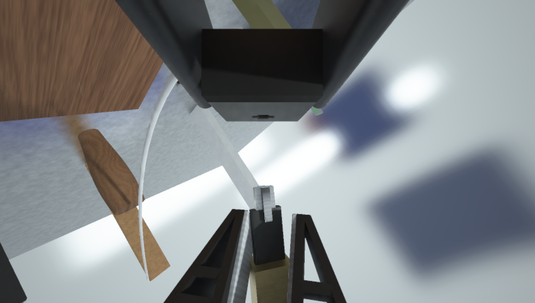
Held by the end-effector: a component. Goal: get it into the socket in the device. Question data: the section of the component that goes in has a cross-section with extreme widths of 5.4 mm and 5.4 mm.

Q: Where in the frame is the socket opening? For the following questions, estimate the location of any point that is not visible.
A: [263, 116]
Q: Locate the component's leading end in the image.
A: [263, 186]
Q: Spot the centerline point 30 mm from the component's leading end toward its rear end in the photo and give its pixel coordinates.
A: [272, 294]
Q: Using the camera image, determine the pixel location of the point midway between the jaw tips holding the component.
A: [272, 220]
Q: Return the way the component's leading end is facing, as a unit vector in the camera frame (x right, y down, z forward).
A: [-0.09, -1.00, 0.01]
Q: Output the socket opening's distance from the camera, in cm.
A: 6.9 cm
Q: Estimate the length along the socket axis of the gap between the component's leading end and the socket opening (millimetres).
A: 20.3 mm
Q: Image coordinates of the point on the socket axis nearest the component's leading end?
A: [263, 184]
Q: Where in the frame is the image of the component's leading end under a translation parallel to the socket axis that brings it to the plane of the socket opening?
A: [263, 113]
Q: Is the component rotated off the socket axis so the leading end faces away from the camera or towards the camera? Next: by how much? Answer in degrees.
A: towards, 1°
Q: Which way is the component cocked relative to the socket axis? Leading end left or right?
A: left
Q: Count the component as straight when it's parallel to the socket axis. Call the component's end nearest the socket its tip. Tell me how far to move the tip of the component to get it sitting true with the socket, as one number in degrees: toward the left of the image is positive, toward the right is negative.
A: -5°
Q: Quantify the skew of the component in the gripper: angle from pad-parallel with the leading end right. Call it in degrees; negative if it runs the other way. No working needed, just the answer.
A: -6
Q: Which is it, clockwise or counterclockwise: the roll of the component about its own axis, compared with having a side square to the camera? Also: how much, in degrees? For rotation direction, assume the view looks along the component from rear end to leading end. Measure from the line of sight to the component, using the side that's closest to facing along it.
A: clockwise, 14°
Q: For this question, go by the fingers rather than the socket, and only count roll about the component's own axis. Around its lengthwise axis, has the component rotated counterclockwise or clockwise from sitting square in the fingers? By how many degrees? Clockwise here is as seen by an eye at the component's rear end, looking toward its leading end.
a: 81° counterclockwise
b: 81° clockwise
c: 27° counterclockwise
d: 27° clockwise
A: d
